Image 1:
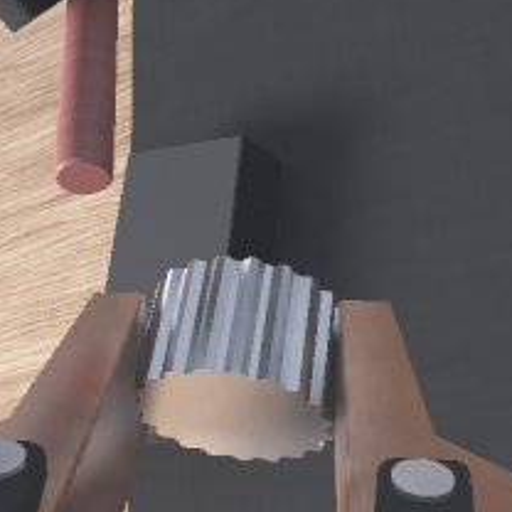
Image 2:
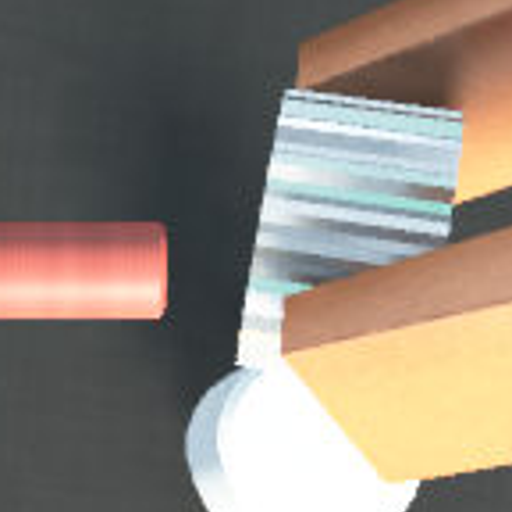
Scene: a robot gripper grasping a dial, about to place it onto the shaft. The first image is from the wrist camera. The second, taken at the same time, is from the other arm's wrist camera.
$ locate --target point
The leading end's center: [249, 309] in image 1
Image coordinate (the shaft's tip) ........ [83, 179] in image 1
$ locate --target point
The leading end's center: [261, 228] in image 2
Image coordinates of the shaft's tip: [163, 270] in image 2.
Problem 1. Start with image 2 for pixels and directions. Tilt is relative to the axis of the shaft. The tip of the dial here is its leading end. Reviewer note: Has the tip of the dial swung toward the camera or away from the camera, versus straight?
The tip has swung 8.2° away from the camera.
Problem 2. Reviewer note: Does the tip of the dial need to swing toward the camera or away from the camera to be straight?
The tip needs to swing 8.2° toward the camera.
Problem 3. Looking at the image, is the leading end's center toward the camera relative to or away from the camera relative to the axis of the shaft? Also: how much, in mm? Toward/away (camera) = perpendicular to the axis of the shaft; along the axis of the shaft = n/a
away, 22.3 mm
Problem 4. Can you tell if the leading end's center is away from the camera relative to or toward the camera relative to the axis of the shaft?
away
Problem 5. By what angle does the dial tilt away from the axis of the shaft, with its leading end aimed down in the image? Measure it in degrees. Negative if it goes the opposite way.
-8.9
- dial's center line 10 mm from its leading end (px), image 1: [236, 389]
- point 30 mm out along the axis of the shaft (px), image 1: [69, 441]
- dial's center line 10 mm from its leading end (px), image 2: [390, 247]
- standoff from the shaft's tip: 9.3 mm
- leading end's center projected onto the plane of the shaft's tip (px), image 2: [143, 228]
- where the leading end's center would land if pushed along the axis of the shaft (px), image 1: [244, 242]
